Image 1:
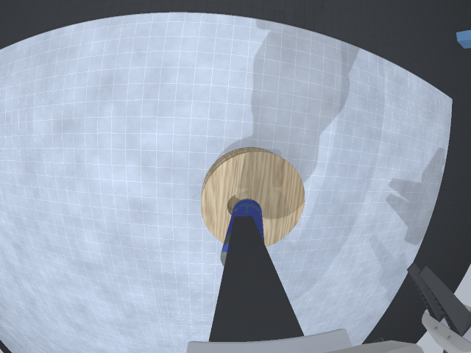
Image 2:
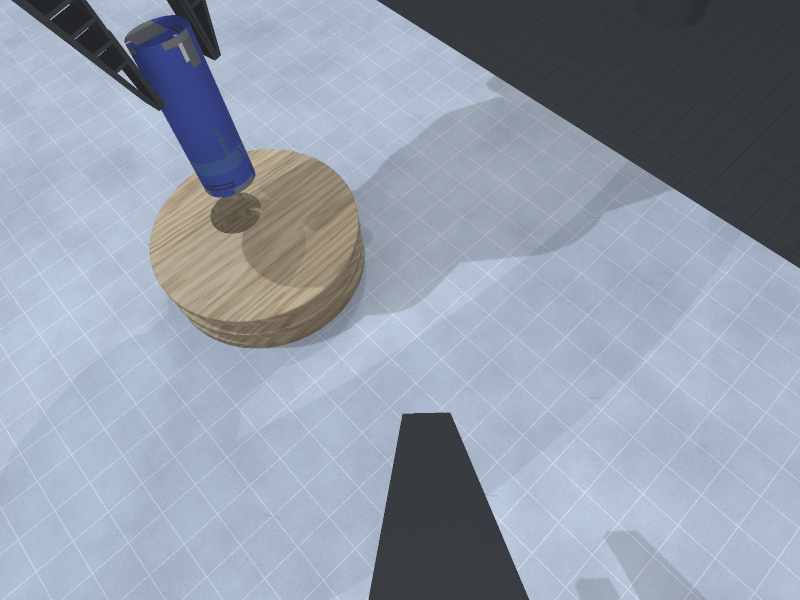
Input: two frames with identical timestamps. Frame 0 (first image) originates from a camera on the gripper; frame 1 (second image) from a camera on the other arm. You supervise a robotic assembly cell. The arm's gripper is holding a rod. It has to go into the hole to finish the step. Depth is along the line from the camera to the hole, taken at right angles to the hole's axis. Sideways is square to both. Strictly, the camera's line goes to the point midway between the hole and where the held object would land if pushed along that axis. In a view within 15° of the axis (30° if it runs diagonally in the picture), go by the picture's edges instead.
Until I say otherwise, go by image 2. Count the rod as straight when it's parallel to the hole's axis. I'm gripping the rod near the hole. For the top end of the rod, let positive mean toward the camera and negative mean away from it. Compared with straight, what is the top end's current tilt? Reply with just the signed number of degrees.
-12

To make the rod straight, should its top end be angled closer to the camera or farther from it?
It should be angled closer to the camera.

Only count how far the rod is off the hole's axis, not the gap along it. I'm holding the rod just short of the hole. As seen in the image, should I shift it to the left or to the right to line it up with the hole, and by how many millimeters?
To the left, 4.4 mm

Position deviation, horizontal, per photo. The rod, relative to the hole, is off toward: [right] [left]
Right

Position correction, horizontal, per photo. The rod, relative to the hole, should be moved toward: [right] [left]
Left
